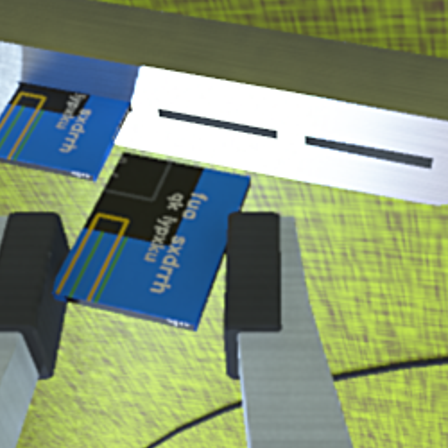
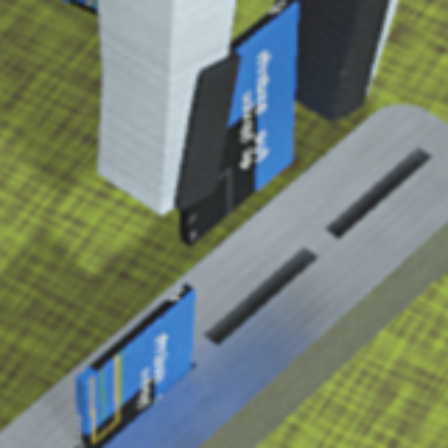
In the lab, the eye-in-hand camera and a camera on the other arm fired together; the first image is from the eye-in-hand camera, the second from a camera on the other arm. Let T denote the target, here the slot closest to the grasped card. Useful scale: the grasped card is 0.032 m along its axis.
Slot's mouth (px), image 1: (216, 123)
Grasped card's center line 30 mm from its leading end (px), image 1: (126, 301)
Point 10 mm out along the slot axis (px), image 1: (201, 160)
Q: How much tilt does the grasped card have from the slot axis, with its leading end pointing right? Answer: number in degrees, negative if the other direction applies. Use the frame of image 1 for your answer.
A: +1.2
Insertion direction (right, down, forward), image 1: [0.25, -0.77, 0.59]
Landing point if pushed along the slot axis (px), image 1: (215, 99)
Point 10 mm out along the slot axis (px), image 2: (266, 256)
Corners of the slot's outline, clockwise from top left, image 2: (203, 335), (304, 246), (319, 257), (218, 346)
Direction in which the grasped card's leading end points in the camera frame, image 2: [0.03, 0.53, 0.85]
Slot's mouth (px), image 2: (261, 295)
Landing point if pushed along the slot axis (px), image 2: (231, 272)
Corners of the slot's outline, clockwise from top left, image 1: (156, 106), (278, 129), (278, 140), (158, 118)
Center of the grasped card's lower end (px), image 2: (236, 201)
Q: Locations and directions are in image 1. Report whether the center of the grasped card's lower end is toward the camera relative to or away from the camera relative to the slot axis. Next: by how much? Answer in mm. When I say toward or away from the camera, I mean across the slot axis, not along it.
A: Toward, 6 mm
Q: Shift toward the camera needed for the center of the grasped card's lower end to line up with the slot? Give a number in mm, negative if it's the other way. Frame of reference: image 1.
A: -6
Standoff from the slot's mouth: 17 mm
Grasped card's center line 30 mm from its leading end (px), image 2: (237, 53)
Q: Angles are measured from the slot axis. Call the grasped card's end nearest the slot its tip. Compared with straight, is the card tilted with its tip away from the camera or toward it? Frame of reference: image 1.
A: It's tilted with its tip away from the camera.
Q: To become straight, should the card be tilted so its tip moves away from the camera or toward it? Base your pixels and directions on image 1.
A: It should be tilted so its tip moves toward the camera.
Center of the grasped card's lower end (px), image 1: (187, 167)
